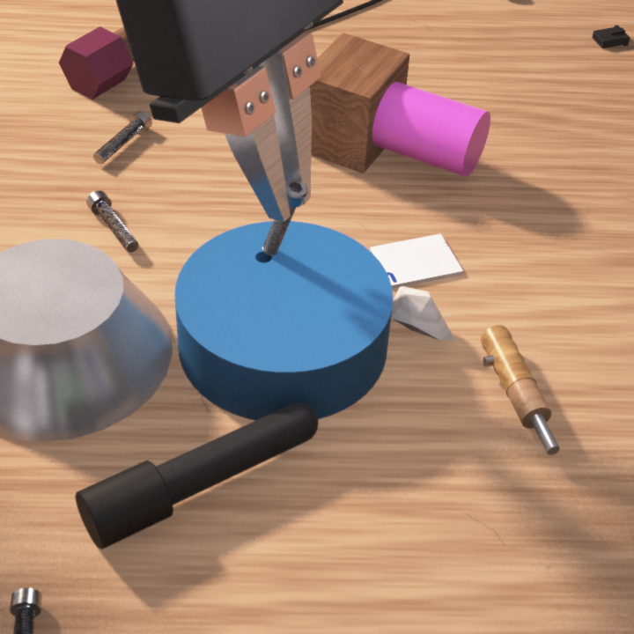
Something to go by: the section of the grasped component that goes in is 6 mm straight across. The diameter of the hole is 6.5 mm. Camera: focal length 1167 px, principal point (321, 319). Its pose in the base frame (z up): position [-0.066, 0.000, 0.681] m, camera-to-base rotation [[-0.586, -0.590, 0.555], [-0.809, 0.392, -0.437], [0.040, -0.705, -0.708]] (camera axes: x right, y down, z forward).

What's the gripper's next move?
Swing the grasped component's rear end 15° left and 8° farther from the camera, pivoting on its bottom. Shift the grasped component 2 mm left and 3 mm closer to the camera. Then guide it straight in.

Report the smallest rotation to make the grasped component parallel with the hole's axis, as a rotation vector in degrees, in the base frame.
[-8, 14, 0]

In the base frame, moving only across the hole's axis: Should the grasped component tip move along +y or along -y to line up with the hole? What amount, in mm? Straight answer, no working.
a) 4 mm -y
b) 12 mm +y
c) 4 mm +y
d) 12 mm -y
c

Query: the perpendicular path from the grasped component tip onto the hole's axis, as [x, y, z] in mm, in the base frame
[-1.3, 3.7, 0.0]

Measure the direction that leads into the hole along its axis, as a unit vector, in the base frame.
[0.00, 0.00, -1.00]

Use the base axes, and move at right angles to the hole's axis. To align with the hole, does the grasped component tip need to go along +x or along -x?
-x

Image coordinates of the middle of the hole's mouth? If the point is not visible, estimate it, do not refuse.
(263, 257)

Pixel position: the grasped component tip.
(270, 249)

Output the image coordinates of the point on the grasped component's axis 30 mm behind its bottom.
(291, 197)

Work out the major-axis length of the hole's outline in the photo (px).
17 px

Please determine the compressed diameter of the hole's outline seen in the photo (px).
11 px

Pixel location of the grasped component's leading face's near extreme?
(269, 255)

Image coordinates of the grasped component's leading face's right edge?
(277, 251)

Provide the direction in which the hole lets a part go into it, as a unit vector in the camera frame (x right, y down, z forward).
[-0.04, 0.71, 0.71]

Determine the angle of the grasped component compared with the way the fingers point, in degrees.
32°

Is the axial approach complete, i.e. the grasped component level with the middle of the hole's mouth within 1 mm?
Yes

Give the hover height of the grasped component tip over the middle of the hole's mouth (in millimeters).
1 mm

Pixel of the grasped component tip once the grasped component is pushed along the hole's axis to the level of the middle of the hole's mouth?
(270, 251)

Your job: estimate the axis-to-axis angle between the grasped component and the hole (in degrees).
16°
